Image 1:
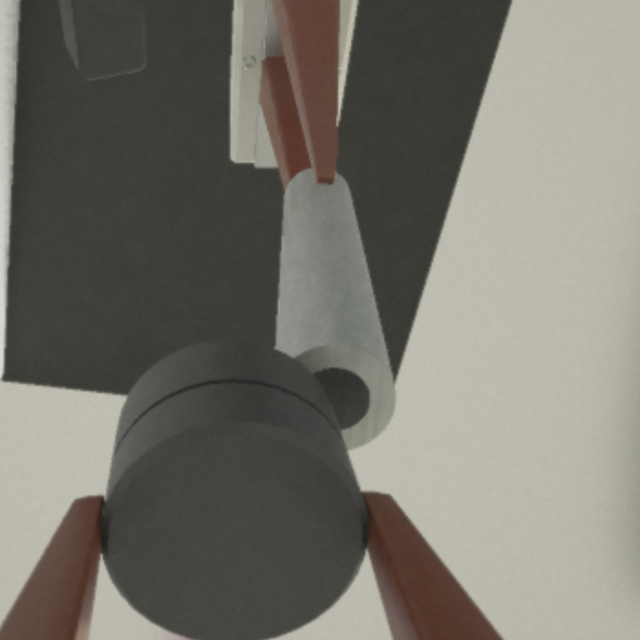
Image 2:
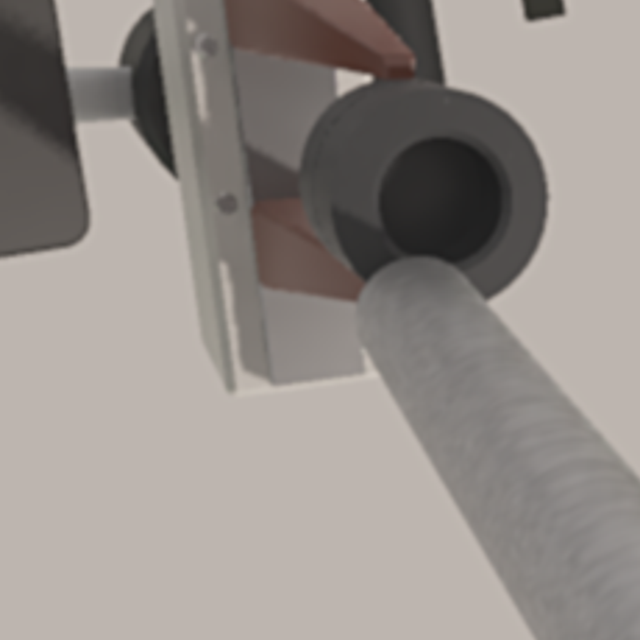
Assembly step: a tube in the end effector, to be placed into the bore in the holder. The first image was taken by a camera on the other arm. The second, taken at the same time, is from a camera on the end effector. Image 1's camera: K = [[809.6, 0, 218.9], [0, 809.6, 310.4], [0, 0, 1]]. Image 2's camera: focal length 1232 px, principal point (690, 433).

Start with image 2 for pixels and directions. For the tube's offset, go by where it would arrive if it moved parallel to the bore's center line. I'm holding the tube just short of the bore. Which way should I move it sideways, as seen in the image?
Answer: Right.
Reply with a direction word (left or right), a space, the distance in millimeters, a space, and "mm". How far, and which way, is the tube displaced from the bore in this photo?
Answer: left 5.6 mm
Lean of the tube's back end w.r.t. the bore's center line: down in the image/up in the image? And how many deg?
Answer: down, 7 degrees
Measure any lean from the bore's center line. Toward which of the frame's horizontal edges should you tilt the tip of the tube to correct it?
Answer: Toward the bottom edge
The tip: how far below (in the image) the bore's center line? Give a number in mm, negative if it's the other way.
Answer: 15.6
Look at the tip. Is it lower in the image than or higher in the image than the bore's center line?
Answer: lower
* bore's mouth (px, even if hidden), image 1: (227, 440)
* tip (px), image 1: (334, 399)
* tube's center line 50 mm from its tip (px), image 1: (323, 278)
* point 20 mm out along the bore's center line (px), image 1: (222, 379)
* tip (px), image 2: (417, 316)
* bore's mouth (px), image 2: (444, 203)
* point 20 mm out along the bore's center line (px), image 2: (488, 226)
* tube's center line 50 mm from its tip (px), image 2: (527, 469)
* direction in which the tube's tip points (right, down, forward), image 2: [-0.43, -0.42, 0.80]
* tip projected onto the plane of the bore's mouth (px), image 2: (414, 313)
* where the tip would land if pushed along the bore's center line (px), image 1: (335, 404)
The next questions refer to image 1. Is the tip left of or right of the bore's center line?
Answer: right
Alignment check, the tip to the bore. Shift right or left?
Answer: left
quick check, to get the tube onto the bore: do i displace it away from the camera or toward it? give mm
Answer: away from the camera, 2.2 mm
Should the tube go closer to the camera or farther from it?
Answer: Farther
